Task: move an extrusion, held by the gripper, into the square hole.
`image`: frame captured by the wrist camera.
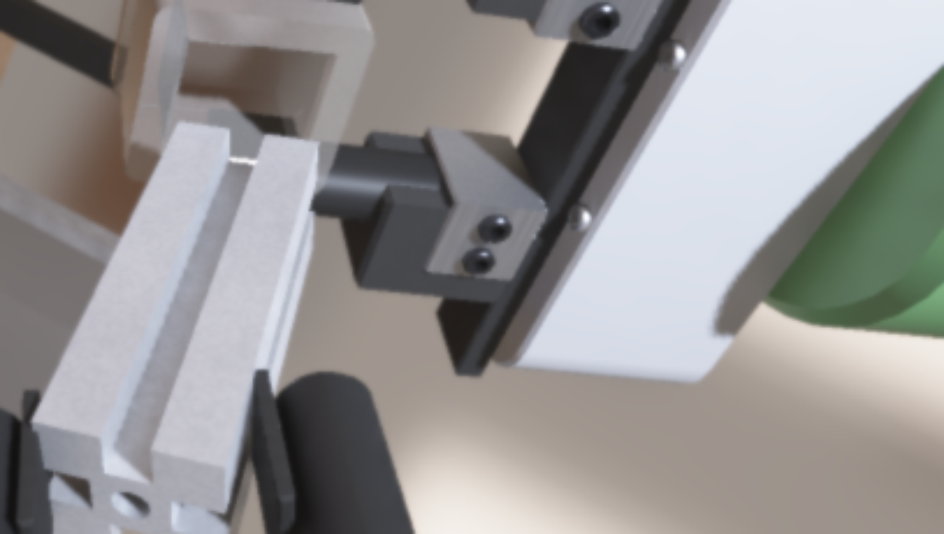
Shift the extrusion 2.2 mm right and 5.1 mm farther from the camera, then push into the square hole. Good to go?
No. That move goes the wrong way. Tilt the extrusion's back end 20 deg right and 6 deg farther from the camera, pivoting on its tip. Roll it 12 deg clockwise, as seen from its back end. Shift the extrusion 2.2 mm right and 5.1 mm closer to the camera. Then push it straight in.

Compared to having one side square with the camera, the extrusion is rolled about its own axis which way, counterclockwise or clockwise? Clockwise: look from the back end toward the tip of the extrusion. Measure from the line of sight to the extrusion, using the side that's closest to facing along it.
Counterclockwise

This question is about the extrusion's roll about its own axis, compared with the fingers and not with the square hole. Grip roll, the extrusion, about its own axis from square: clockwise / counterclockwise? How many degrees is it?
1 deg clockwise
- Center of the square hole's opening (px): (245,108)
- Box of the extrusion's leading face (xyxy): [178, 121, 318, 250]
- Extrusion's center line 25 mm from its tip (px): (202,309)
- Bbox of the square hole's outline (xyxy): [164, 43, 330, 167]
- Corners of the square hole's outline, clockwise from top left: (189,43), (330,58), (295,167), (164,155)
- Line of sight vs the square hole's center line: 38 deg
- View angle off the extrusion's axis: 41 deg
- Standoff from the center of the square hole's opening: 11.7 mm
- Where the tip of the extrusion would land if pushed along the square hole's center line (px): (236,136)
